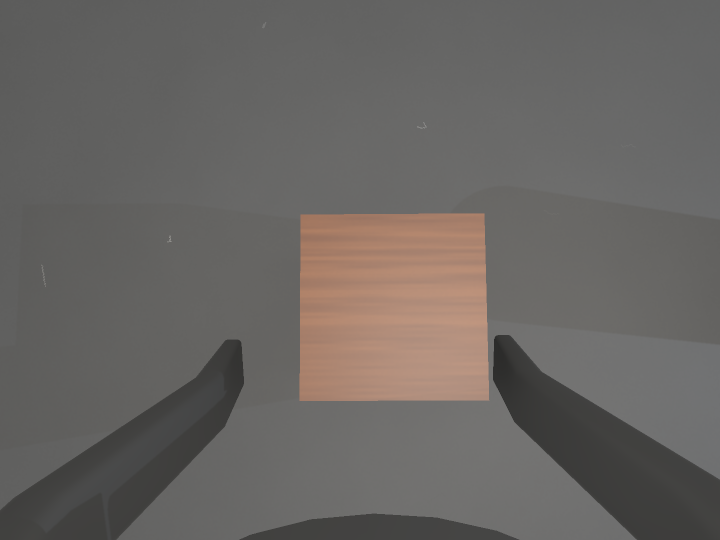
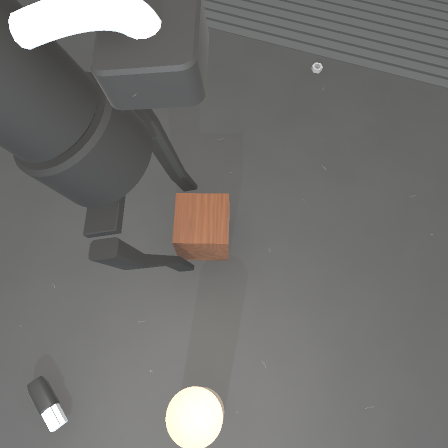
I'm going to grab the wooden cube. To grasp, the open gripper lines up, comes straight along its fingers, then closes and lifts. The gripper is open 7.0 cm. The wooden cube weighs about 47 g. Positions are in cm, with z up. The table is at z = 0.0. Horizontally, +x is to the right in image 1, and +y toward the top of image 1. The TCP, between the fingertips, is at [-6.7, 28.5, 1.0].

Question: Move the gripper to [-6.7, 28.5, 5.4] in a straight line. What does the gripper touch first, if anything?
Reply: Nothing
